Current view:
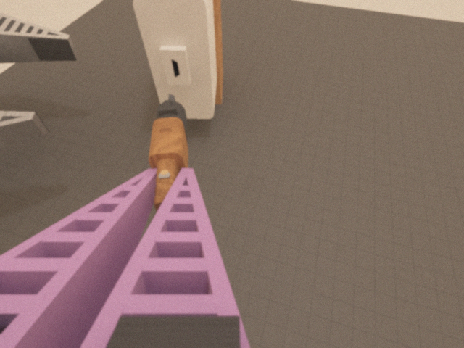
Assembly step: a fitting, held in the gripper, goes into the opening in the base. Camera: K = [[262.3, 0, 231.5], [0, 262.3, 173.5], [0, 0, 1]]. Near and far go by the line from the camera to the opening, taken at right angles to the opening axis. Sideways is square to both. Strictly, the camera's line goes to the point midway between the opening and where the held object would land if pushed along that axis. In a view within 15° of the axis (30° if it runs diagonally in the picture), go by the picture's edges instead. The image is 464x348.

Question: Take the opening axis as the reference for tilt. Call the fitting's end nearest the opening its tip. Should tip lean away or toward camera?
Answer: toward

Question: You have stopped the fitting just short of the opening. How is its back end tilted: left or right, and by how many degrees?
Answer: Right, 5.4°

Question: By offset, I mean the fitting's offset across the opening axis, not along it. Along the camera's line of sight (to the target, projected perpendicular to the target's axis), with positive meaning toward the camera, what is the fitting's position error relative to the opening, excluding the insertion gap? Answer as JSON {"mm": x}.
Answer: {"mm": -5.1}

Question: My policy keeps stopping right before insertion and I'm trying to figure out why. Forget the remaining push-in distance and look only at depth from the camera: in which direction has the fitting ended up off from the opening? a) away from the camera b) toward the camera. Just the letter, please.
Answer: a

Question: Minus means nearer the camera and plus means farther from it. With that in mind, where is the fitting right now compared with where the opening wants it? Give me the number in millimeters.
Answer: +5.1 mm

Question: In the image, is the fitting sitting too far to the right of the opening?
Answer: Yes

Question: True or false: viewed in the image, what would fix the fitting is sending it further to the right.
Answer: False
